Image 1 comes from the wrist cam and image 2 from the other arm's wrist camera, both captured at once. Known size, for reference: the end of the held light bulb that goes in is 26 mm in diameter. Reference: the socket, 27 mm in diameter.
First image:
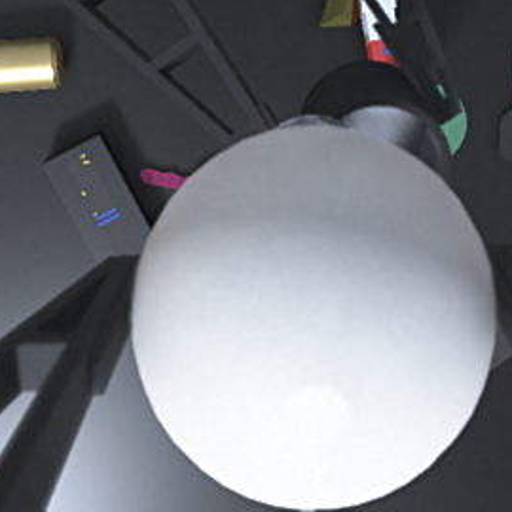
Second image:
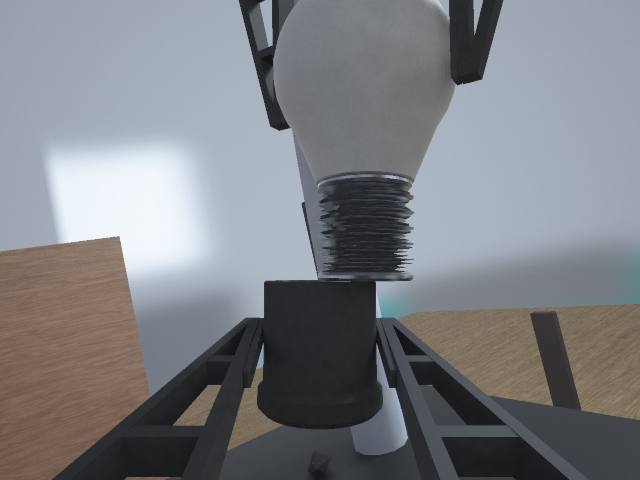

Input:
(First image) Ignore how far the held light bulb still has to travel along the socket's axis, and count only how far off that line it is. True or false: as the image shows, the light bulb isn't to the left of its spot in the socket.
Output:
False
